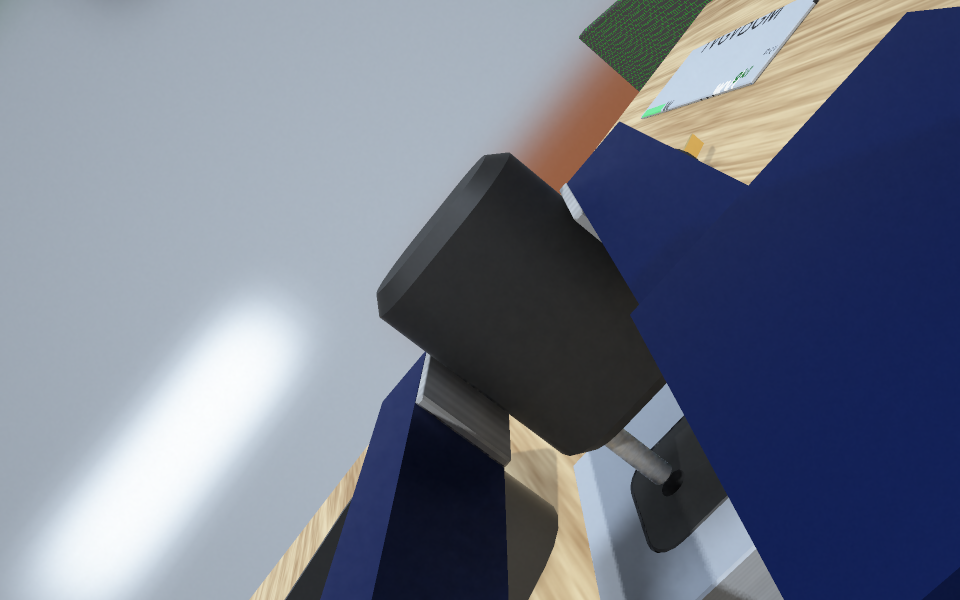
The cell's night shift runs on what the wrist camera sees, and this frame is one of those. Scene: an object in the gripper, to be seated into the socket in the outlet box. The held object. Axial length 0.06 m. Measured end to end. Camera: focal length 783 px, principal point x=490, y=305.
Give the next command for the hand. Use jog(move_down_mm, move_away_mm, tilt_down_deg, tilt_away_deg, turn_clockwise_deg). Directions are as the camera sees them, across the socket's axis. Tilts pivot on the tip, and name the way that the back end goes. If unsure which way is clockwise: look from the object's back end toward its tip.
jog(0.1, 0.0, 0, 0, 0)
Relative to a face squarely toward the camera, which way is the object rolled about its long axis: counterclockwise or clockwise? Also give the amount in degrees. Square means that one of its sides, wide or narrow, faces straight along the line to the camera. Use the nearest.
clockwise, 12 deg
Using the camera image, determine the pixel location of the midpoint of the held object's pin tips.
x=702, y=438
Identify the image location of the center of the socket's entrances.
x=710, y=445
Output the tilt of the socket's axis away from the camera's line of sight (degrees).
61 deg
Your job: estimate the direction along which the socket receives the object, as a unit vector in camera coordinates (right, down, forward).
[0.78, 0.60, 0.19]
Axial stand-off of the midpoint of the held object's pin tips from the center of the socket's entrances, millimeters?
2.0 mm
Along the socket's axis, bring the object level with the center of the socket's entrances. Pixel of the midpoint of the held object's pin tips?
x=710, y=445
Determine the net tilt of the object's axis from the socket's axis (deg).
0 deg
